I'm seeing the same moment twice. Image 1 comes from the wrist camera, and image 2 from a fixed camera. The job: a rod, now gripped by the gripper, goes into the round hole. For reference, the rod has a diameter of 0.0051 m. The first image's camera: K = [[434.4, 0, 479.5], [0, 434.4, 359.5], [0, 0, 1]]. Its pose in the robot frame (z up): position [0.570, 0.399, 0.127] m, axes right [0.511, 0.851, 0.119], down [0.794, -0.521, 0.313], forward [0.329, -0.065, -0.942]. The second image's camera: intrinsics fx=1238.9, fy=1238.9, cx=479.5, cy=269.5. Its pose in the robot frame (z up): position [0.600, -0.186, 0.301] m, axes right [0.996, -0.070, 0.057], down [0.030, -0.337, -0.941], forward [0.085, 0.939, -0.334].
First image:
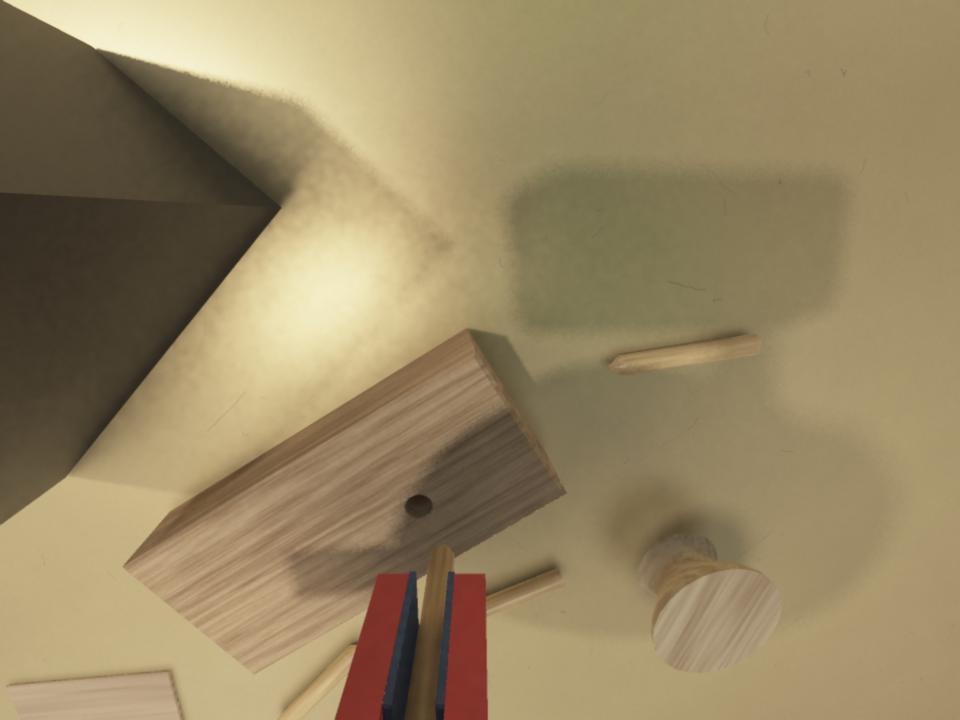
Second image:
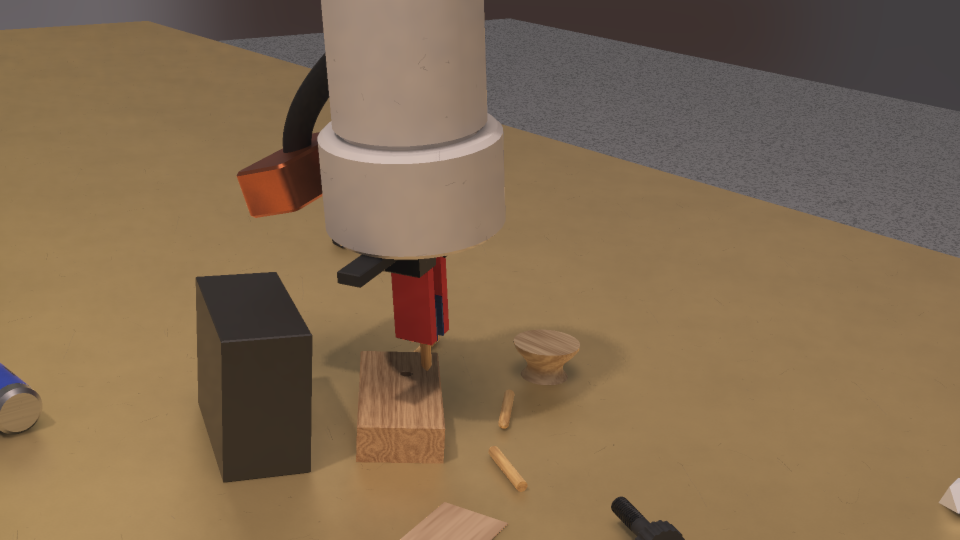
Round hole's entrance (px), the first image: (418, 506)
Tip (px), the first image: (443, 546)
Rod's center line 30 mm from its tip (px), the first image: (426, 689)
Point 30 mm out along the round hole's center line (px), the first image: (416, 638)
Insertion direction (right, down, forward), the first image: [-0.12, -0.31, 0.94]
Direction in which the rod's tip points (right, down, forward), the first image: [0.00, -0.28, 0.96]
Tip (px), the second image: (426, 370)
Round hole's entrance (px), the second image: (406, 373)
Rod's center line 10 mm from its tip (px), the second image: (425, 352)
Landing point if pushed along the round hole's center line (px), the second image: (426, 374)
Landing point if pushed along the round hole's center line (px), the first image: (443, 539)

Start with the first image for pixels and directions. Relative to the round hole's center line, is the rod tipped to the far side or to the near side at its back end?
Near side

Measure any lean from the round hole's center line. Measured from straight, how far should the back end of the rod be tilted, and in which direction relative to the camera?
2°, away from the camera

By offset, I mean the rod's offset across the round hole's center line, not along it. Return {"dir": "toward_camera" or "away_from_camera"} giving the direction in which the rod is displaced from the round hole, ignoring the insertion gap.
{"dir": "away_from_camera"}

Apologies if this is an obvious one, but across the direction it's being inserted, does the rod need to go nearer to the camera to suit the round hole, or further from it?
nearer

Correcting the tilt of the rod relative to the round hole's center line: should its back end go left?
No

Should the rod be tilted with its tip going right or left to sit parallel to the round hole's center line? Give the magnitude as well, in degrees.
Left, 7°
